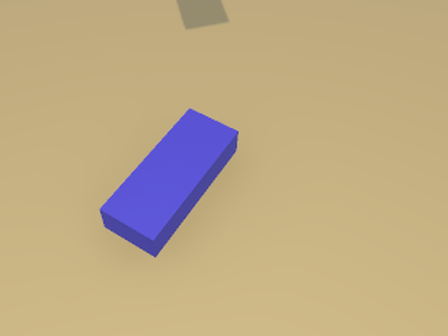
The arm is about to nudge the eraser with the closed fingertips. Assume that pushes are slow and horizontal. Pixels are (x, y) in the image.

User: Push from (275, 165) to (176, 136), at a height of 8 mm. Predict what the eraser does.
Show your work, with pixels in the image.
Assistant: In the image, it goes mostly left.
The center of mass is at (173, 177).
The push's line passes above the center of mass.
Pushing left, above the center of mass, turns it counterclockwise.
Answer: It slides, and turns counterclockwise by about 40° (seen from above).
